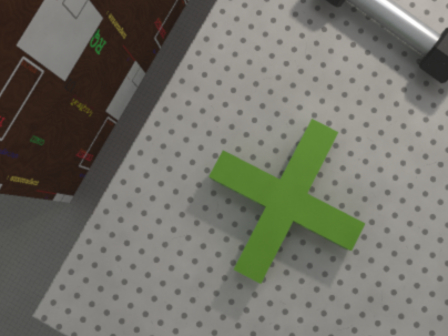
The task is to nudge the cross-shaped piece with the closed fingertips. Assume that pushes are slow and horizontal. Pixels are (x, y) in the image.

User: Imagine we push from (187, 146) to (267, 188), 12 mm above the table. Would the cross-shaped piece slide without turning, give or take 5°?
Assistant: Yes
